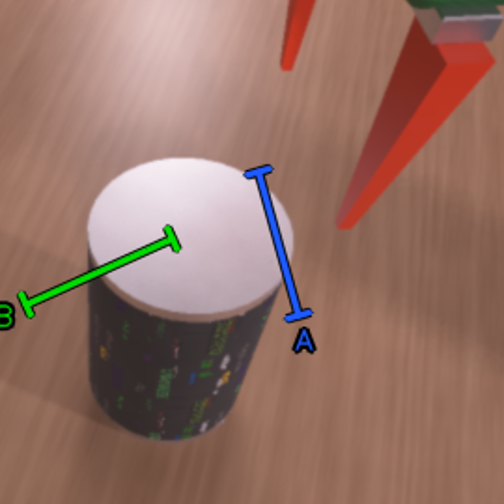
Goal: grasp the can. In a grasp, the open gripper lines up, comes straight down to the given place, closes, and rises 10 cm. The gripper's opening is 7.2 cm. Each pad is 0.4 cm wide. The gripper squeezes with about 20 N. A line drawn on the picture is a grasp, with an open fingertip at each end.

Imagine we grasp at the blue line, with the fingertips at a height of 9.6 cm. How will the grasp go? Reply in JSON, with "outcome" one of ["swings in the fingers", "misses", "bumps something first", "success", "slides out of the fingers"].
{"outcome": "slides out of the fingers"}
